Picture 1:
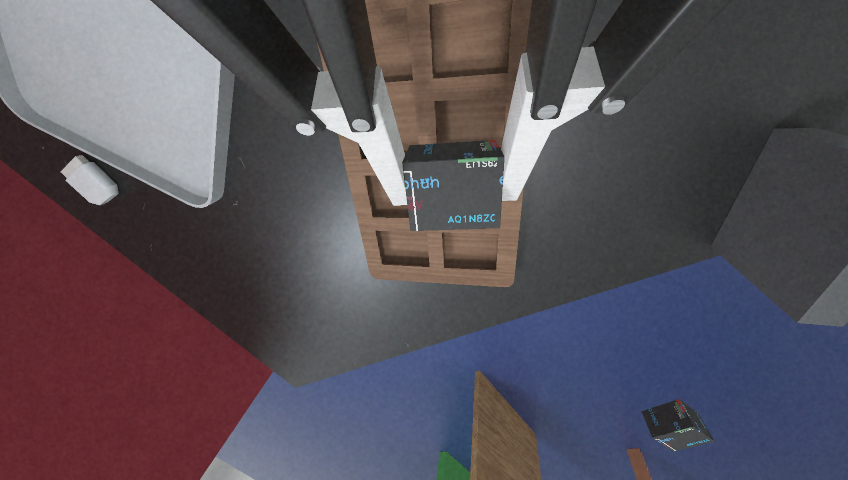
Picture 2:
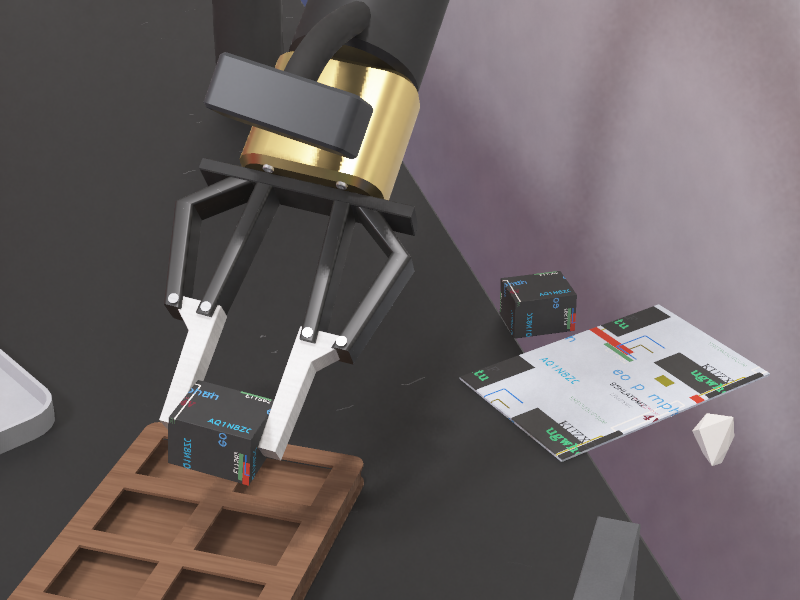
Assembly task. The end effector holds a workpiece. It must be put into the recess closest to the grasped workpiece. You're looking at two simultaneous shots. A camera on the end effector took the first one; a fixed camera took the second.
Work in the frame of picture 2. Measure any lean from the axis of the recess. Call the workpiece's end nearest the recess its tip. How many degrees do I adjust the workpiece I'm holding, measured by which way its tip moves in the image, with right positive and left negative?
6°

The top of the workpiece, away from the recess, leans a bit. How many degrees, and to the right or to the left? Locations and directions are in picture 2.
6° to the right

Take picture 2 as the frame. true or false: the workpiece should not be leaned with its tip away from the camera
true

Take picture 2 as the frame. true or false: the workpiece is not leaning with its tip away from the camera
false

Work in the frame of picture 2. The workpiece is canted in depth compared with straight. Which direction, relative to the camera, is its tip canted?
Away from the camera

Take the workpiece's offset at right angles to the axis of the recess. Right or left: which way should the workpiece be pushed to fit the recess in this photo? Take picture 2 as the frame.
It should be pushed to the right.

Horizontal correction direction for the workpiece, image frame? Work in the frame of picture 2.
right

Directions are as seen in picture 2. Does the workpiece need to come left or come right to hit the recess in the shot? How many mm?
Right, 8 mm

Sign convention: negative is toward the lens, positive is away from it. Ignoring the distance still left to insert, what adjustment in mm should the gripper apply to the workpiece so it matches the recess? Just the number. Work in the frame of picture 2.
6
